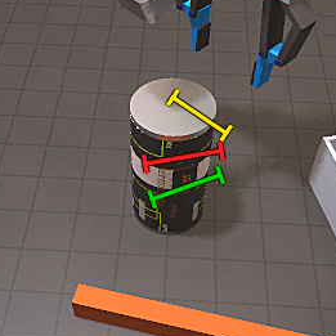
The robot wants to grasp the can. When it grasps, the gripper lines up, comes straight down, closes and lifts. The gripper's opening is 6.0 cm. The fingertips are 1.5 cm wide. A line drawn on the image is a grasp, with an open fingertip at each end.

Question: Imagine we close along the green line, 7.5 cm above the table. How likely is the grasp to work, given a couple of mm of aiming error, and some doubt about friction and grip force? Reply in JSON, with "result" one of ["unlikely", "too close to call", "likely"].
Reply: {"result": "unlikely"}
